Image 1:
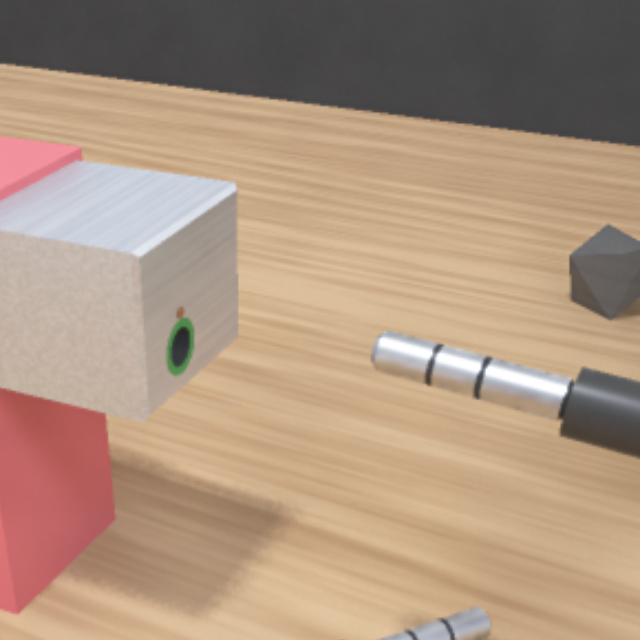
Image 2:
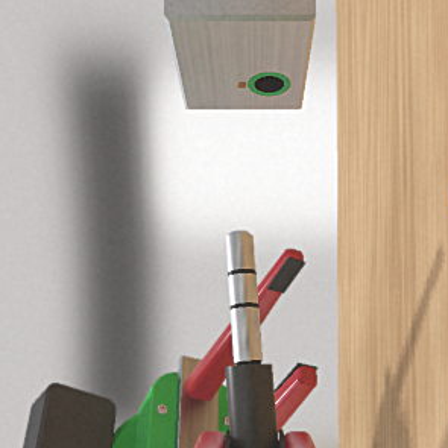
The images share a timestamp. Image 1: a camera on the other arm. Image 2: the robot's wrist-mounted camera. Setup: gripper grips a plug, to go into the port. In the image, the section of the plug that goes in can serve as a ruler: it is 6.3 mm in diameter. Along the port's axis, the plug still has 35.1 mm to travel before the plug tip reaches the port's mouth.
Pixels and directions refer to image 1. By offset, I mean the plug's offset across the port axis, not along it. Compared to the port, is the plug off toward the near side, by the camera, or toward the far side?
Toward the near side, 3.7 mm.
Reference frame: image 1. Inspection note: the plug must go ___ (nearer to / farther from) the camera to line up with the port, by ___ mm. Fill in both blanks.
Farther from, 3.7 mm
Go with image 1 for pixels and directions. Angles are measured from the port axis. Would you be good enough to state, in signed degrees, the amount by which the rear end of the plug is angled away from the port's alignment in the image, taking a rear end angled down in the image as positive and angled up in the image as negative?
+4°
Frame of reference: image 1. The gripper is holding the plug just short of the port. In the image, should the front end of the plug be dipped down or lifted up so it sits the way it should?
down
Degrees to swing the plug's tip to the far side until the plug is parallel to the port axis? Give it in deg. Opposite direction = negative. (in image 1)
+2
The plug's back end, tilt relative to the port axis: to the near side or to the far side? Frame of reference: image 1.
far side
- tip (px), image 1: (376, 349)
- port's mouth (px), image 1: (180, 346)
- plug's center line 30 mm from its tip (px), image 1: (571, 401)
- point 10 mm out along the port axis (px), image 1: (232, 357)
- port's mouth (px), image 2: (269, 84)
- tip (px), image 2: (238, 233)
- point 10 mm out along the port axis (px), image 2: (269, 125)
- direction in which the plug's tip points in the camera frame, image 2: [-0.07, -0.99, 0.11]
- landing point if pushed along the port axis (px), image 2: (239, 85)
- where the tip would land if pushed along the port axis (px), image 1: (177, 310)
